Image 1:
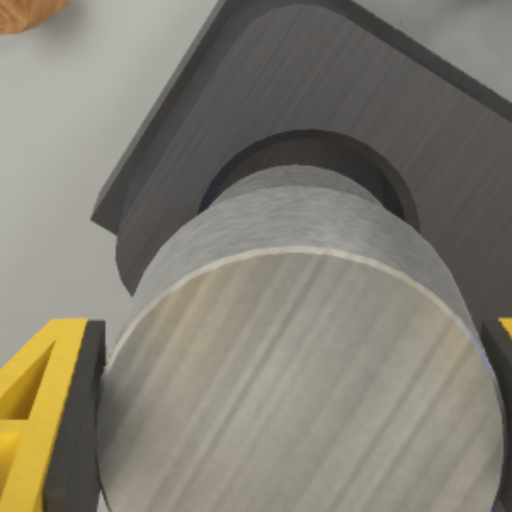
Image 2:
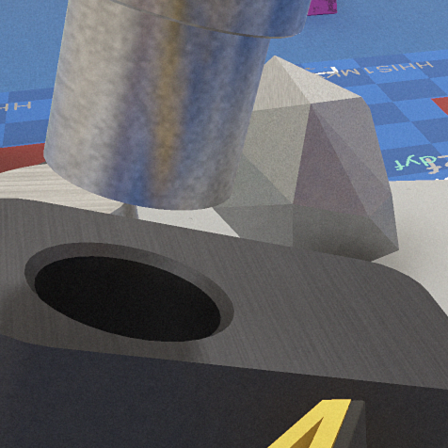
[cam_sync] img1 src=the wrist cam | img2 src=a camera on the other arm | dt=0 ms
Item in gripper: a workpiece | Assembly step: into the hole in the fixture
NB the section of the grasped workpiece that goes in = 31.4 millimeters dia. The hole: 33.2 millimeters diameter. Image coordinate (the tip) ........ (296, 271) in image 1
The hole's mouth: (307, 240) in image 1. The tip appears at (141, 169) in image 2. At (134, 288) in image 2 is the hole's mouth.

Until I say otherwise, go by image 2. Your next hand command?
Swing the workpiece's back end 3.2° right and 2.9° away from the camera, pivoting on its tip. Move the workpiece 4.2 mm right and 0.9 mm away from the camera. Then push it straight in.
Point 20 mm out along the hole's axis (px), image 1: (318, 279)
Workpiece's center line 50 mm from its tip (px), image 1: (296, 420)
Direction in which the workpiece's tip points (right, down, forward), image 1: [0.08, -0.21, 0.97]
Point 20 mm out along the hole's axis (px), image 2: (162, 191)
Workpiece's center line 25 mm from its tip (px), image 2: (170, 31)
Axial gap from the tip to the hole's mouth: 23.2 mm
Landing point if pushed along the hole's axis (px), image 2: (109, 285)
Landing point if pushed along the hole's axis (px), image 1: (285, 226)
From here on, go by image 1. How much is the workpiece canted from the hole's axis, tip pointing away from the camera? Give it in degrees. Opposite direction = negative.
+1.3
